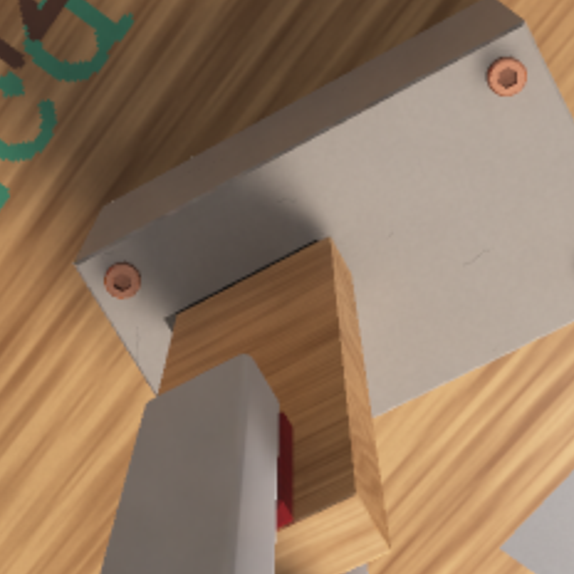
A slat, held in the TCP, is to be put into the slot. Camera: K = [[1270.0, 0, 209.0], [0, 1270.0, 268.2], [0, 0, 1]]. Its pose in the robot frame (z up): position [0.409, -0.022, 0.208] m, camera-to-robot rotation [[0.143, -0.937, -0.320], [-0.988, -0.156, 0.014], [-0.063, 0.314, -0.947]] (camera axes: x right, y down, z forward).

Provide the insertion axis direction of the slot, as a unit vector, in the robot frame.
[0.00, 0.00, -1.00]
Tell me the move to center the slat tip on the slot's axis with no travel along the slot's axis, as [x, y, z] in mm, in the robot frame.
[-1.5, 1.7, 0.0]
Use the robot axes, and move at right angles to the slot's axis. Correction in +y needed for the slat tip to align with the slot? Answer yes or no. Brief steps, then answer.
Move right ≈ -1.8 mm, along [0.08, -1.00, 0.00]
Move away from the camera ≈ 1.4 mm, along [-1.00, -0.08, 0.00]
y: -1.8 × -1.0 + 1.4 × -0.08 = 1.7 mm
Answer: yes
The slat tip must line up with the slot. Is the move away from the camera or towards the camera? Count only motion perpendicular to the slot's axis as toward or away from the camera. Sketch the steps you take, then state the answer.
Leading end at (263, 294), slot at (250, 299)
Gap along the axis ≈ 1.3 mm
Pushed straight in, it lands at (263, 291)
Its miss has a component of 8.8 px towards the camera
Scale that way ≈ 6.42 px/mm
Offset = 8.8 / 6.42 = 1.4 mm
Answer: away
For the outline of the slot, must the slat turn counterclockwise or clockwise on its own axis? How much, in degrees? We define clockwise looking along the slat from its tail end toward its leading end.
0°
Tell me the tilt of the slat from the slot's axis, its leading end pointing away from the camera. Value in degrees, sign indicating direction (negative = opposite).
0
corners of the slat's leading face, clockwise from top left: (177, 314), (330, 235), (351, 273), (199, 351)
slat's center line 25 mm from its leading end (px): (259, 359)
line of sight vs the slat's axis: 19°
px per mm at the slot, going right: 6.8
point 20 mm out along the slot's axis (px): (245, 350)
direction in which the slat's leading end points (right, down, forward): [0.06, -0.31, 0.95]
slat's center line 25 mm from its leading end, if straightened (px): (259, 359)
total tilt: 0°
